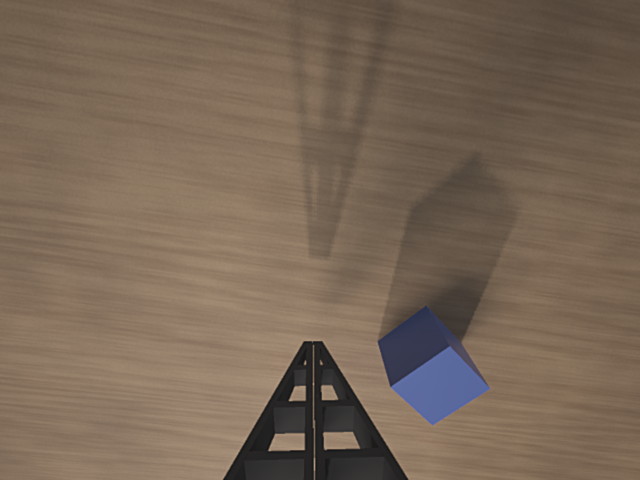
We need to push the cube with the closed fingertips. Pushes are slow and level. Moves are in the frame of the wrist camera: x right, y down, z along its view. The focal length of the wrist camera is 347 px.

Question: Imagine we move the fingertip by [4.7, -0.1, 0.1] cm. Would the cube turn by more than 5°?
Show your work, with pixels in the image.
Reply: The push goes from [313, 345] to [423, 342].
In the image, it goes mostly right.
The center of mass is at [429, 363].
The push's line passes above the center of mass.
Pushing right, above the center of mass, turns it clockwise.
Answer: Yes
